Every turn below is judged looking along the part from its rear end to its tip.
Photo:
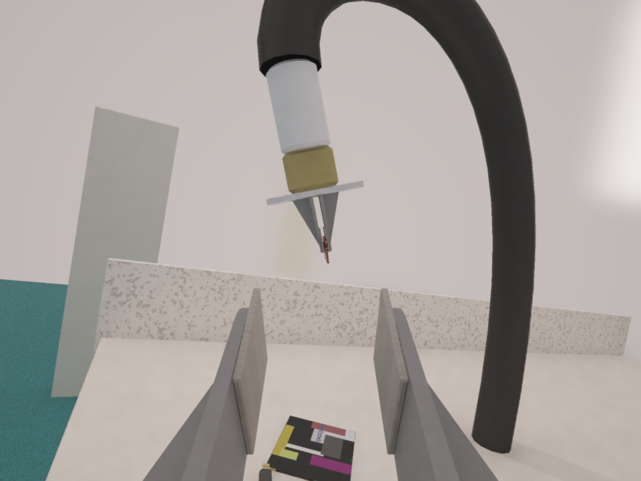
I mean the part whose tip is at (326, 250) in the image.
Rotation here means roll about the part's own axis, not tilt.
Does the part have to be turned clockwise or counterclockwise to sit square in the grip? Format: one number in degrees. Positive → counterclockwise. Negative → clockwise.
-5.0
